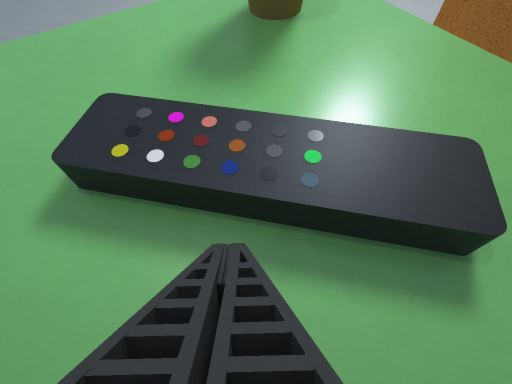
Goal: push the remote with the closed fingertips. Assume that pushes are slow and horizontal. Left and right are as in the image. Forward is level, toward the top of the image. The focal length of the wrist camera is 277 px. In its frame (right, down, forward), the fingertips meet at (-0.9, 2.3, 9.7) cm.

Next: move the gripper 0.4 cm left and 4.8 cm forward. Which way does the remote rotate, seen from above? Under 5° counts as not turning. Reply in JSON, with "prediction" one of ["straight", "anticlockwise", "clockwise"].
{"prediction": "clockwise"}
